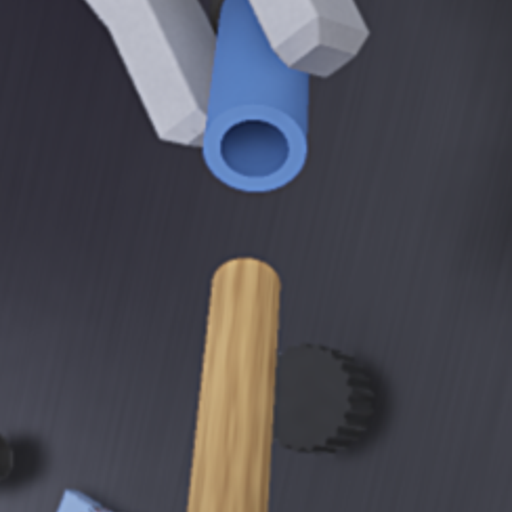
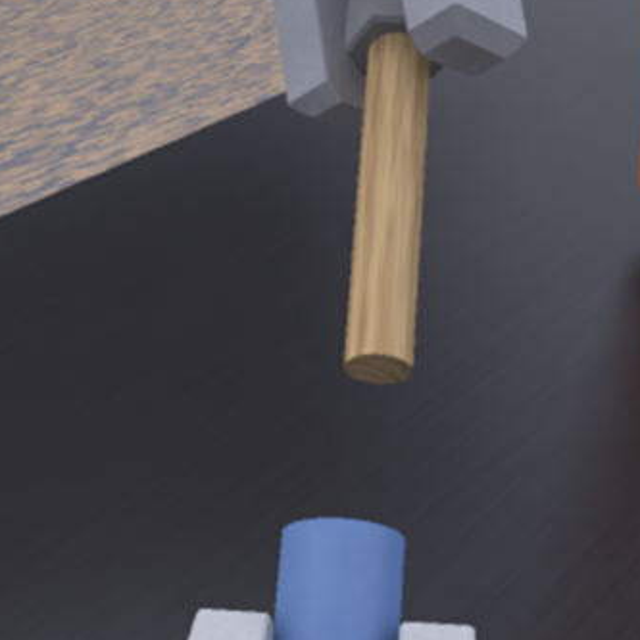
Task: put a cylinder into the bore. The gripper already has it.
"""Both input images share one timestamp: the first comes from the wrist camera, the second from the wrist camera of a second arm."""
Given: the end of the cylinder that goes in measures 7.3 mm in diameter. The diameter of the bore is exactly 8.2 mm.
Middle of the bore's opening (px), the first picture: [254, 149]
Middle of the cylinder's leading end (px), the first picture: [246, 284]
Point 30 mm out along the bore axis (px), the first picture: [239, 326]
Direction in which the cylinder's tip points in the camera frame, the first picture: [0.06, -0.75, 0.65]
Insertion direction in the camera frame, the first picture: [0.06, -0.75, 0.65]
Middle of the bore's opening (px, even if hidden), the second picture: [343, 537]
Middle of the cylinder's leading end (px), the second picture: [378, 369]
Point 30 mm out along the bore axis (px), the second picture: [363, 269]
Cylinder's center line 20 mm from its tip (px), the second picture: [389, 206]
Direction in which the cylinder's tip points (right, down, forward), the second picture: [-0.07, 0.96, -0.28]
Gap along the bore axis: 19.8 mm
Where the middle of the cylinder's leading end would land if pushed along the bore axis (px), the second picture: [366, 546]
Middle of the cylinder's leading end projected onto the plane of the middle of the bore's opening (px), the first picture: [255, 173]
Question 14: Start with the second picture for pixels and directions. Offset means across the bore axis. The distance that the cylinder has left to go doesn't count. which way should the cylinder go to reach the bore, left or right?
left
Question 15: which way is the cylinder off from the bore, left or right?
right
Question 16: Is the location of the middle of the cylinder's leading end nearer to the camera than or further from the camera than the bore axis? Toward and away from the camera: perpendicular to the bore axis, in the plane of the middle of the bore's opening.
Further
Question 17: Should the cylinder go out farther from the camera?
No
